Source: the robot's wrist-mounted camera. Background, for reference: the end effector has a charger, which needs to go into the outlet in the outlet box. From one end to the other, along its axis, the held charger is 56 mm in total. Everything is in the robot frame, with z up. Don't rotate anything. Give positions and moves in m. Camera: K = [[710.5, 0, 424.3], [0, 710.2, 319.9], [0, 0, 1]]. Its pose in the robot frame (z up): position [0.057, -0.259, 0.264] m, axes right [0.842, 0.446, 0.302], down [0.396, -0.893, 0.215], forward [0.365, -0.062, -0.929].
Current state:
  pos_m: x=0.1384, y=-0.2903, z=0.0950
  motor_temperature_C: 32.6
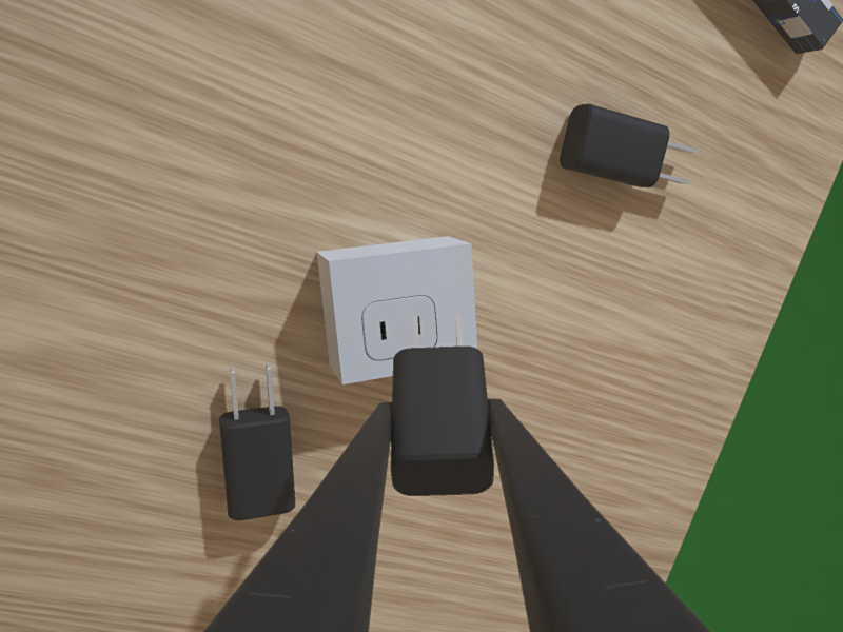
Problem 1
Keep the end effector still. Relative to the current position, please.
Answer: x=0.0000, y=0.0000, z=0.0000

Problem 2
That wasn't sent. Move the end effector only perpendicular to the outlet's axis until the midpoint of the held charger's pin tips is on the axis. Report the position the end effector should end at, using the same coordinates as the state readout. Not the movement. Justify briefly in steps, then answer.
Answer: Now at x=0.1384, y=-0.2903, z=0.0950
Move by x=0.0054, y=-0.0102, z=0.0000
x: 0.1384 + 0.0054 = 0.1438
y: -0.2903 - 0.0102 = -0.3005
z: 0.0950 + 0.0000 = 0.0950
Answer: x=0.1438, y=-0.3005, z=0.0950
